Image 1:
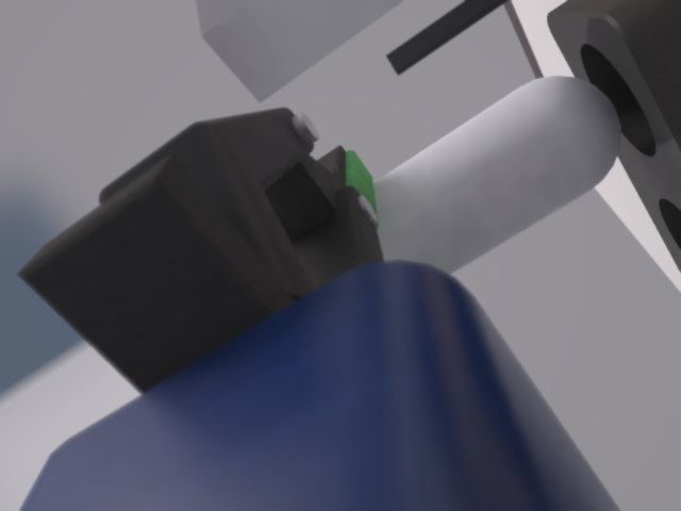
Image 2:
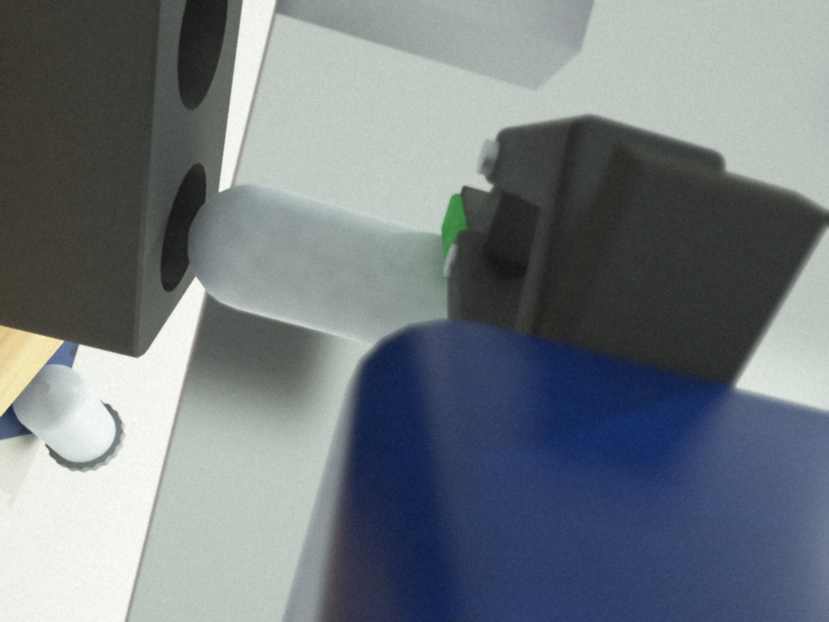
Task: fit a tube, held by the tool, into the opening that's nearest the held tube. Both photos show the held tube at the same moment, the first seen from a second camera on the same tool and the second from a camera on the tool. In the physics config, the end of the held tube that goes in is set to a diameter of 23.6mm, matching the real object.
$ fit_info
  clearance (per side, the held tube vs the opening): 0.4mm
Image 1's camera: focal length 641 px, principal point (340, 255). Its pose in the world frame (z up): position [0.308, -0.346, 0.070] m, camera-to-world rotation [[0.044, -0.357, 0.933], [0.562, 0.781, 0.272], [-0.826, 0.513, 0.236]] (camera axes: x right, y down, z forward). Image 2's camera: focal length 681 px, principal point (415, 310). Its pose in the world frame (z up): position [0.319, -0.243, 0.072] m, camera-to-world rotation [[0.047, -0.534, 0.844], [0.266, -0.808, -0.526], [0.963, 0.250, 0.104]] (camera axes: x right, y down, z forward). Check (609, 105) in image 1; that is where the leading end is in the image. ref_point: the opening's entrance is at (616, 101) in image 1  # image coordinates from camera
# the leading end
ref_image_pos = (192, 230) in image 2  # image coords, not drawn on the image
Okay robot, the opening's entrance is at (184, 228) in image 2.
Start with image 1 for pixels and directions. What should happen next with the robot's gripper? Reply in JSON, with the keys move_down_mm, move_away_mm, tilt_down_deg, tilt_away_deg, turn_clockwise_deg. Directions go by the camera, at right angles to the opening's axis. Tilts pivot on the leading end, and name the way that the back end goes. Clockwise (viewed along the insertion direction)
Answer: {"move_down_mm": 0.1, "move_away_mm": 0.1, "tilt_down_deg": -1, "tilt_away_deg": 1, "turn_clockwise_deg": 0}
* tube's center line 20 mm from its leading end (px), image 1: (513, 164)
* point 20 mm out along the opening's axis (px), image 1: (520, 160)
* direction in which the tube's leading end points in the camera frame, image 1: [0.83, -0.52, -0.21]
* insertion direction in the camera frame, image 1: [0.83, -0.51, -0.24]
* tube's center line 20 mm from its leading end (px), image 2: (298, 260)
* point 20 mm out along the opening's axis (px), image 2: (291, 256)
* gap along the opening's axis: 1 mm
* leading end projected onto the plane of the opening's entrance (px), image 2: (184, 228)
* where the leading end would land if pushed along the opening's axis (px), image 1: (616, 100)
